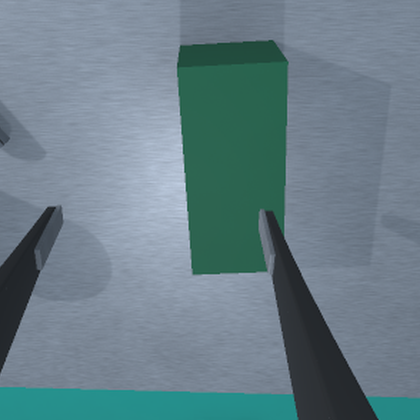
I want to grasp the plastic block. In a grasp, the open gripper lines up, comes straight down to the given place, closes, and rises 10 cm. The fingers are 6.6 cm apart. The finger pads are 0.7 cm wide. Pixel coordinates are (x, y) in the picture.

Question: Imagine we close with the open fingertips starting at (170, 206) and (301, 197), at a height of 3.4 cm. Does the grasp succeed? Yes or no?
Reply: Yes
